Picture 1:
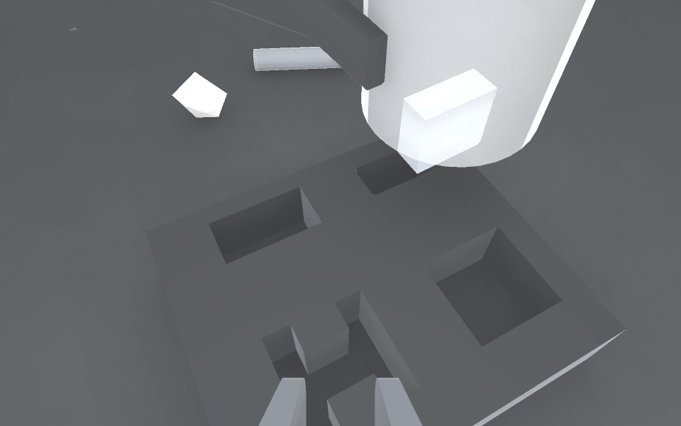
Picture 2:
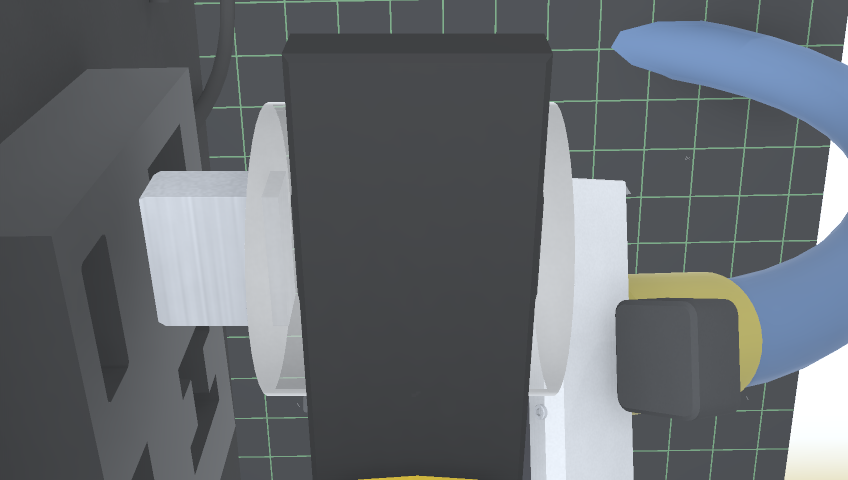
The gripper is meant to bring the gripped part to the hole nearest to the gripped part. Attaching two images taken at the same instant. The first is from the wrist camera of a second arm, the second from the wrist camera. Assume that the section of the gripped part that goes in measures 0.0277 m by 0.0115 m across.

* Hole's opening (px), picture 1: [398, 167]
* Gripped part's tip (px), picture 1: [438, 148]
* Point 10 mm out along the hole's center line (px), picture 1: [401, 148]
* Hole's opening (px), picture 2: [106, 318]
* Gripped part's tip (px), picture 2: [156, 249]
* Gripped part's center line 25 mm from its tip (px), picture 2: [287, 249]
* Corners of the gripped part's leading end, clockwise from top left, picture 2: [154, 174], [171, 292], [158, 322], [138, 199]
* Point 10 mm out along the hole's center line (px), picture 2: [159, 317]
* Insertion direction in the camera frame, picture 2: [-1.00, 0.02, 0.01]
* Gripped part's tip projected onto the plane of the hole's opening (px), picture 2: [106, 249]
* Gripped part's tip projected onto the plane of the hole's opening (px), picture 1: [434, 166]
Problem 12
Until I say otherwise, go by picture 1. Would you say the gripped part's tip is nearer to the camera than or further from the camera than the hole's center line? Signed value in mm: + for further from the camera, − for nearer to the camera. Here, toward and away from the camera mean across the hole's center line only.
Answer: 3.2
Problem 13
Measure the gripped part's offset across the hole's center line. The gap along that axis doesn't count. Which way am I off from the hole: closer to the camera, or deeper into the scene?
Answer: Deeper into the scene.
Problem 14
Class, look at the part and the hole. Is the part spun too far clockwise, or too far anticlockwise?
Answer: anticlockwise
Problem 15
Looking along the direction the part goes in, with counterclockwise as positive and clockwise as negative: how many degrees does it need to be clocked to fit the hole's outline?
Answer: -2°
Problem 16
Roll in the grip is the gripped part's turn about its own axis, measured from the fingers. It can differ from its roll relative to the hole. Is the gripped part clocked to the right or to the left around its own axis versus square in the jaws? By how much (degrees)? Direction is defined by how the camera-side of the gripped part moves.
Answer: 0 degrees
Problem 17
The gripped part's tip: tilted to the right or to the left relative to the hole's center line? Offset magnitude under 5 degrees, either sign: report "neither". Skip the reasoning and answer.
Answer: neither
